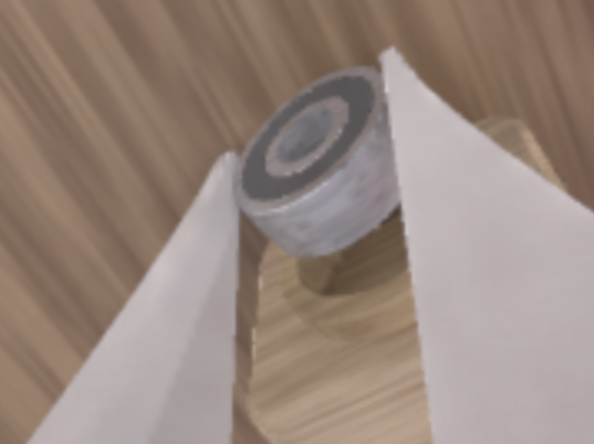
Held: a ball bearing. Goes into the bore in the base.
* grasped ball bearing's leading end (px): [345, 179]
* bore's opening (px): [376, 221]
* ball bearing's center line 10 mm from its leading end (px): [311, 142]
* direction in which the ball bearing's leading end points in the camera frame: [0.61, 0.66, 0.44]
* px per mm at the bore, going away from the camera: 2.9
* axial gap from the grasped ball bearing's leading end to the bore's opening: 0.009 m
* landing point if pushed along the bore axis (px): [371, 214]
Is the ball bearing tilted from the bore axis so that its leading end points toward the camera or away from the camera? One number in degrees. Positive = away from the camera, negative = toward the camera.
+4
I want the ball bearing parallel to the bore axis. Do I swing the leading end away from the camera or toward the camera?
toward
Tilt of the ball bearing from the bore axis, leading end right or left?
right
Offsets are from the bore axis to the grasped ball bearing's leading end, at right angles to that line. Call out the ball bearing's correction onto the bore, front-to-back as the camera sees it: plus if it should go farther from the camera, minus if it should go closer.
-3 mm
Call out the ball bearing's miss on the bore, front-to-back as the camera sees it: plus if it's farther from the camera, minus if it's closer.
+3 mm
